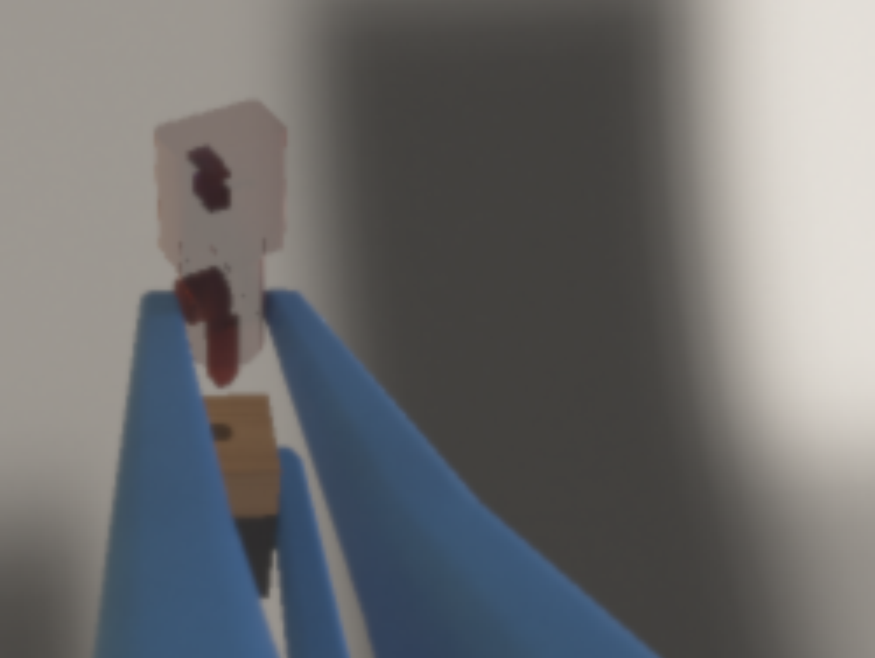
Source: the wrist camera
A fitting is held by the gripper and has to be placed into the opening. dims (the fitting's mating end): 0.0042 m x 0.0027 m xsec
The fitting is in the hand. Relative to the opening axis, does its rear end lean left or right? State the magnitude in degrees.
Left, 3°

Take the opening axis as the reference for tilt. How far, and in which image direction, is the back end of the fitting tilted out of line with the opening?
3° to the left

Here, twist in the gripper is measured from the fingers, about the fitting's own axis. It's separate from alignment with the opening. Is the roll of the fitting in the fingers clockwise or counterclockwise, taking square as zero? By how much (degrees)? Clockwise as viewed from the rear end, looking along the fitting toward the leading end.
Hard to tell from this view: probably between 8° clockwise and 26° counterclockwise. I'd look again from closer, or from another side.

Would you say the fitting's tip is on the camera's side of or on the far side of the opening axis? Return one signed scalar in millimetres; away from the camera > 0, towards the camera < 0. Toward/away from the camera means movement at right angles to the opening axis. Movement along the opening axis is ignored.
-1

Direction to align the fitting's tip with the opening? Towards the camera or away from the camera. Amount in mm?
Away, 1 mm

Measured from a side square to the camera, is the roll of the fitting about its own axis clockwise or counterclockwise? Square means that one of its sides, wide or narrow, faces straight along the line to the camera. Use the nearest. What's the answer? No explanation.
Counterclockwise

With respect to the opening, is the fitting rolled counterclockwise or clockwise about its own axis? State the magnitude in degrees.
Unclear from this view: somewhere between 4° clockwise and 30° counterclockwise. A closer look or another angle would help.

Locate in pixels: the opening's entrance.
(215, 432)

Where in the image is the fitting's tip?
(223, 383)

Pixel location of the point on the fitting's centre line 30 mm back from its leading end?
(220, 181)

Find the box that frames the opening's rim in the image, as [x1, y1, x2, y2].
[198, 423, 233, 441]

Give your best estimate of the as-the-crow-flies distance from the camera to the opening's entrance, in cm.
17.1 cm

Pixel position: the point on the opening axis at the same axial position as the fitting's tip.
(218, 378)

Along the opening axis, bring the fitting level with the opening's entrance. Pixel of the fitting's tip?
(220, 437)
